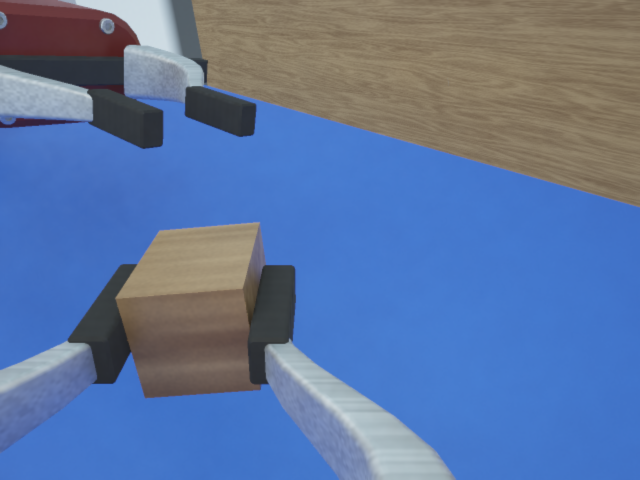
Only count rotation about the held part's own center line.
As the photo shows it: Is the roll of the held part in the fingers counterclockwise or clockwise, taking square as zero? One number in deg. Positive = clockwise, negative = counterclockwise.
-5.5

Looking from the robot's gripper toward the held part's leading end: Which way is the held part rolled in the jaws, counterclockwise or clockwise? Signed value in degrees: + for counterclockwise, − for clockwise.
5.5

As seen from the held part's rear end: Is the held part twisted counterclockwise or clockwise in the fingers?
counterclockwise
